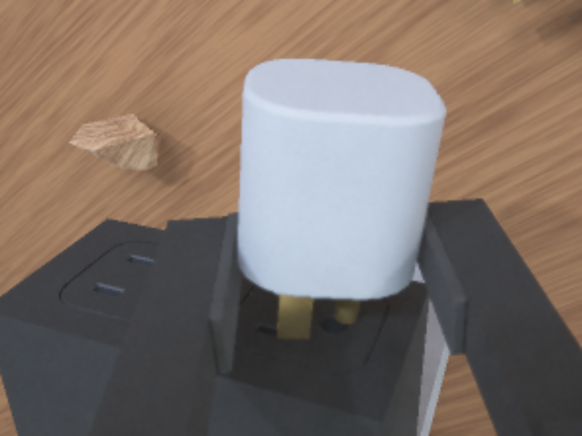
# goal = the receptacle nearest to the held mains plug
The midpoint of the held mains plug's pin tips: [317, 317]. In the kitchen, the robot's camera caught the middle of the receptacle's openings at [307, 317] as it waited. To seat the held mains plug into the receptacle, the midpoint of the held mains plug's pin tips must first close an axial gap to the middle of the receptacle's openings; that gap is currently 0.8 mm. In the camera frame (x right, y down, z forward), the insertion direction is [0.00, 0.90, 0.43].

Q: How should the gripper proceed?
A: Swing the held mains plug's rear end 5.1° left and 2.0° away from the camera, pivoting on its tip. Roll it 22.7° clockwise, as seen from its rear end. Shift the held mains plug 2 mm left and 1 mm away from the camera. Then guide it straight in.
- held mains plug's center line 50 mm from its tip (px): [343, 86]
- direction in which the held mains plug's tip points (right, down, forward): [-0.08, 0.89, 0.46]
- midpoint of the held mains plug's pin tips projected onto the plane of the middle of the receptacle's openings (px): [317, 320]
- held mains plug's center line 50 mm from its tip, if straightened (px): [317, 82]
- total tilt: 5.5°
